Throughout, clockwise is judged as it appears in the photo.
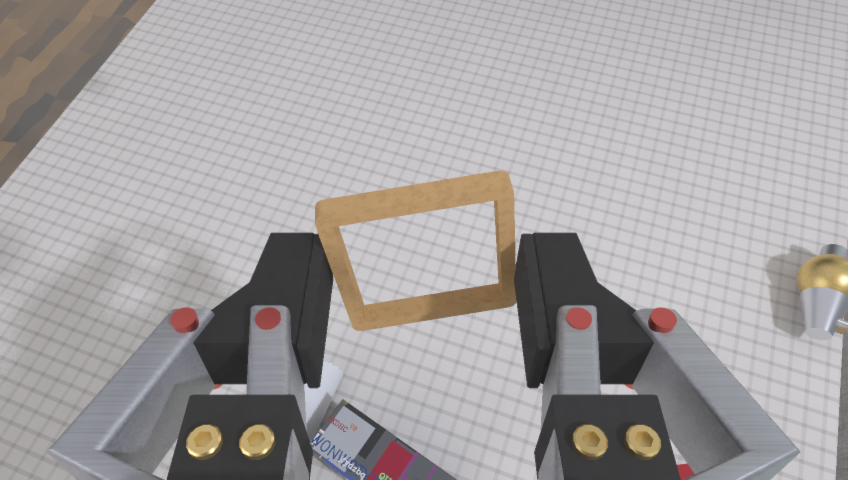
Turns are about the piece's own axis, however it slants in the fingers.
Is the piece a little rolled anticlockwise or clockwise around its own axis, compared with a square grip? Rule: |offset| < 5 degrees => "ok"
anticlockwise
